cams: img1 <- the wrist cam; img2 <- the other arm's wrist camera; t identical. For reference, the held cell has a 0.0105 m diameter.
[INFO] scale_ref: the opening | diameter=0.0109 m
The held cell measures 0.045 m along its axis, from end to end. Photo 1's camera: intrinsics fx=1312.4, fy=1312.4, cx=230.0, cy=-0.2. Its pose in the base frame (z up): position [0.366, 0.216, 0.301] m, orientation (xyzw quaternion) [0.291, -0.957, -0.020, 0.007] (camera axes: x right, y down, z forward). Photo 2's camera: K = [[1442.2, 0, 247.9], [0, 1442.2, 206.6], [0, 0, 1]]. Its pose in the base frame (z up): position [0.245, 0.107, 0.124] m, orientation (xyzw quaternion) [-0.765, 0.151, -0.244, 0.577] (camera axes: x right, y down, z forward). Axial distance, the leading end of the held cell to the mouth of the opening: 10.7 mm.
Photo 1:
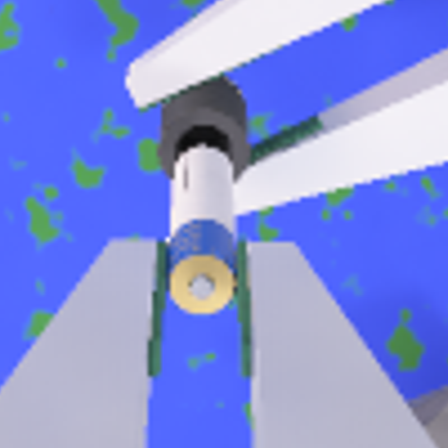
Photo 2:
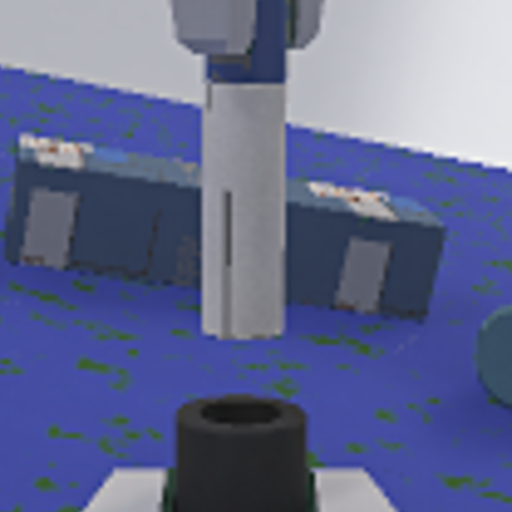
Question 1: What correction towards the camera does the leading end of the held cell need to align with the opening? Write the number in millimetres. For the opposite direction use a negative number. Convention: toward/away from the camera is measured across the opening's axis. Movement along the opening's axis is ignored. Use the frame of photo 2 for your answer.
0.0
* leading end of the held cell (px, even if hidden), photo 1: (203, 173)
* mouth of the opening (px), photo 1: (203, 152)
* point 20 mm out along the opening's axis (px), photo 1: (203, 193)
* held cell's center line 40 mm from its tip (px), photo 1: (202, 272)
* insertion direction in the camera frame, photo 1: [-0.01, -0.24, 0.97]
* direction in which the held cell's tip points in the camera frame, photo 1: [-0.01, -0.24, 0.97]
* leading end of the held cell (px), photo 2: (242, 331)
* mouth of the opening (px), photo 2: (241, 412)
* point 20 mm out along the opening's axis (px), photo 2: (243, 260)
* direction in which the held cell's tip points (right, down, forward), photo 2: [-0.01, 0.99, 0.15]
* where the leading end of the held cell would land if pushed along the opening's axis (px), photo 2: (241, 412)
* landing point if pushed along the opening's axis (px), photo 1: (203, 152)

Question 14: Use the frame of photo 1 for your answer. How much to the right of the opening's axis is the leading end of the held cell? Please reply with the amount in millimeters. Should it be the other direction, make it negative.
0.0

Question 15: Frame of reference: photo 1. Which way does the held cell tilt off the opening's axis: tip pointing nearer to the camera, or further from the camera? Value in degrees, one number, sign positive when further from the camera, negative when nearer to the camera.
0
